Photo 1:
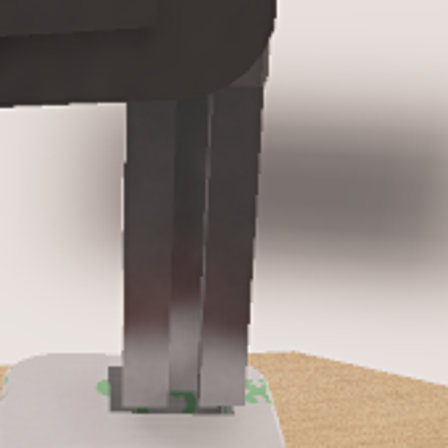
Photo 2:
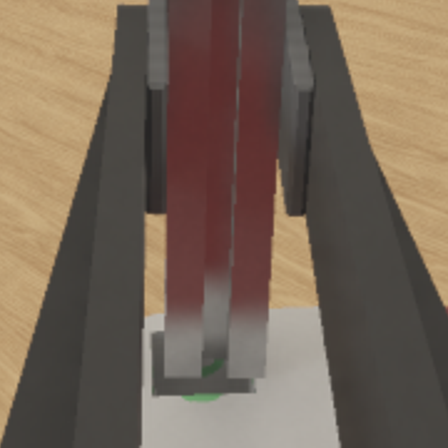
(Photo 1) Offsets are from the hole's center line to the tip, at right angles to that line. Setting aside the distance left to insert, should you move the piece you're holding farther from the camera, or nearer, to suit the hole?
Farther

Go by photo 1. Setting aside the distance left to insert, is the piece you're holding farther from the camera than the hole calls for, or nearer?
Nearer

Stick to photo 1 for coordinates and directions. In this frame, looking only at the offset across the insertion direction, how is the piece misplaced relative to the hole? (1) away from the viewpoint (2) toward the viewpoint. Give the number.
2

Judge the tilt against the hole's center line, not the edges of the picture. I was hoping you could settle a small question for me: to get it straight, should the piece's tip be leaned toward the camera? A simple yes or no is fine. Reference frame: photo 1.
Yes

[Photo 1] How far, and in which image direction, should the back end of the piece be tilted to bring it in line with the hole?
1.9° to the right

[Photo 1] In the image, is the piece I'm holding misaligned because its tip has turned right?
Yes

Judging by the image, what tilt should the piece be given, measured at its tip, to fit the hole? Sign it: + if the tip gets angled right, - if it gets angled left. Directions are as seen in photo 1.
-1.9°

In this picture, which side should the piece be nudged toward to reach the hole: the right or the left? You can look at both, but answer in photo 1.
It should be nudged toward the left.
